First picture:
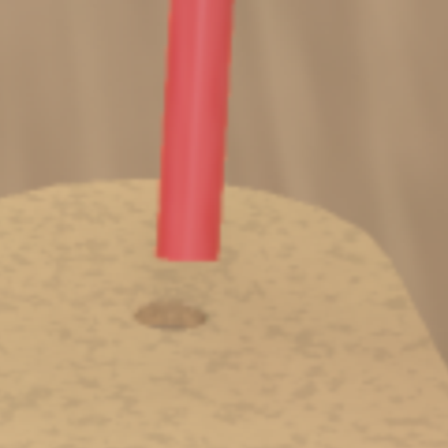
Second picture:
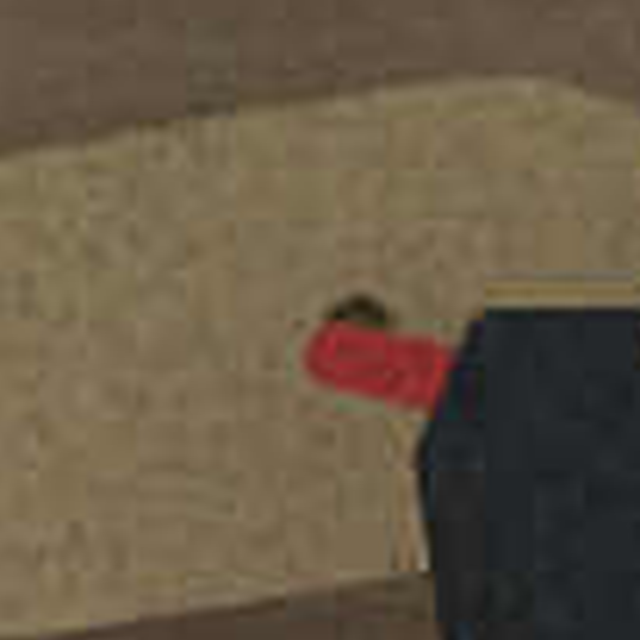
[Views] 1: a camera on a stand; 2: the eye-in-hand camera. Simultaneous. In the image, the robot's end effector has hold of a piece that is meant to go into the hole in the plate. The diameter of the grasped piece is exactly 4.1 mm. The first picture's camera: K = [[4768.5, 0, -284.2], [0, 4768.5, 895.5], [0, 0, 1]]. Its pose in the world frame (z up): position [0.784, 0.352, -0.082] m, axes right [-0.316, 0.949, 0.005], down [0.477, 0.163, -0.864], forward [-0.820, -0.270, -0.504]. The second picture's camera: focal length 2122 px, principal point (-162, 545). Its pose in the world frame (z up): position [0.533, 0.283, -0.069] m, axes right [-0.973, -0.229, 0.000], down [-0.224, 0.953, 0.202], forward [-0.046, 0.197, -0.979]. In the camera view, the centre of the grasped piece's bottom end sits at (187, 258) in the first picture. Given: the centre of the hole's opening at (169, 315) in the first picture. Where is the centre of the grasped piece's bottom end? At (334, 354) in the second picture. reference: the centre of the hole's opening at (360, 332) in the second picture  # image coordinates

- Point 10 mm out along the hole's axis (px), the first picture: (178, 173)
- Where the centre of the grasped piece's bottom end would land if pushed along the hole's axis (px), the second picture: (315, 345)
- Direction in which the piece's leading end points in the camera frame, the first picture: [-0.03, 0.97, 0.24]
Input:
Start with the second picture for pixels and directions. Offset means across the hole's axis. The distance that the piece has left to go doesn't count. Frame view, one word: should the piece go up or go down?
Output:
up
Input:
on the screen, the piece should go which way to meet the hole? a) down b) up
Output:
b
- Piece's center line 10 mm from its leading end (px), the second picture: (420, 374)
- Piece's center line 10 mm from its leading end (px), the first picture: (196, 103)
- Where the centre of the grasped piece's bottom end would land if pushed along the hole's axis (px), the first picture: (182, 332)
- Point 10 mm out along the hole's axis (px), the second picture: (399, 349)
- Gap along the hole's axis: 5.2 mm
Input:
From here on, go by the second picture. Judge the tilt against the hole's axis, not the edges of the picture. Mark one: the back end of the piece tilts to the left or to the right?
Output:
right
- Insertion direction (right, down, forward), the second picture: [0.00, -0.20, 0.98]
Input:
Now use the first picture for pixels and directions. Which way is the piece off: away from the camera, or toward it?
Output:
toward
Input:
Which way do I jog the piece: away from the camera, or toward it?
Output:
away
